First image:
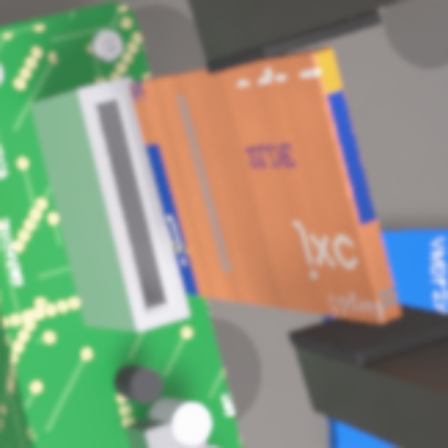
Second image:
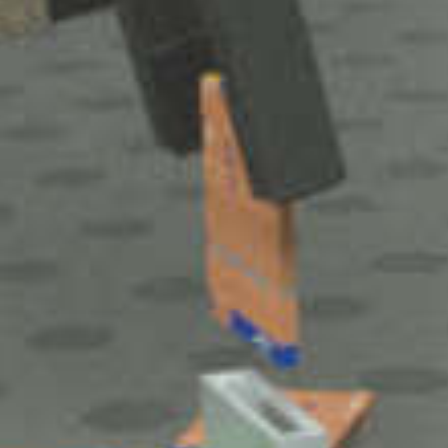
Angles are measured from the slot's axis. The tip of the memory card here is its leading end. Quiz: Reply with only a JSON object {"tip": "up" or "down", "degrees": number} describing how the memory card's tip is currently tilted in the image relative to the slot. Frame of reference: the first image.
{"tip": "up", "degrees": 3}

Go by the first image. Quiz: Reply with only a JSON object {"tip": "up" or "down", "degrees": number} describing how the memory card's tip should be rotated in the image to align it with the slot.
{"tip": "down", "degrees": 3}

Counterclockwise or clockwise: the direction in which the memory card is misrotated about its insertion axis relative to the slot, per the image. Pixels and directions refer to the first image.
counterclockwise

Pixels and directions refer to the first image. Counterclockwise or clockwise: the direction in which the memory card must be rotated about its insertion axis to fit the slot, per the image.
clockwise

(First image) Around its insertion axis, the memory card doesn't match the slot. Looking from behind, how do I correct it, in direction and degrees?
Clockwise by 3°

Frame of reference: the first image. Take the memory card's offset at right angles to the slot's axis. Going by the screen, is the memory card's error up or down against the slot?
The error is up on the screen.
